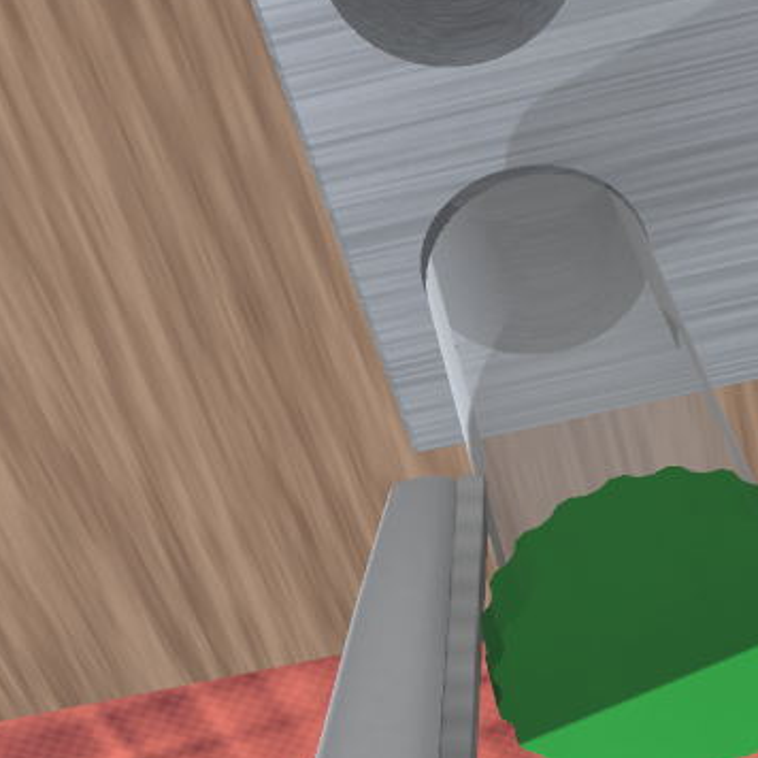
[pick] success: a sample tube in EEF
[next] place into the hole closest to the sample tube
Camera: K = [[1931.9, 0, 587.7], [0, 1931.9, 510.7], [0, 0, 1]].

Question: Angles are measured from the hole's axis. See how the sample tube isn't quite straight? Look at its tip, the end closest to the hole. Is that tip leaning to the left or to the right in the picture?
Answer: Left
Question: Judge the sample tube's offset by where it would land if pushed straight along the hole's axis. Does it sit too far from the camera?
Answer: No.
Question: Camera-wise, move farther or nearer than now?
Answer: Farther
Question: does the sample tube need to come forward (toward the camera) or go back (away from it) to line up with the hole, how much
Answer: back, 5.9 mm
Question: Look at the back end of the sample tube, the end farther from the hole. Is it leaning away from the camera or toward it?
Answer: Toward it
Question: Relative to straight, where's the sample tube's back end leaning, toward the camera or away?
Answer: It's leaning toward the camera.
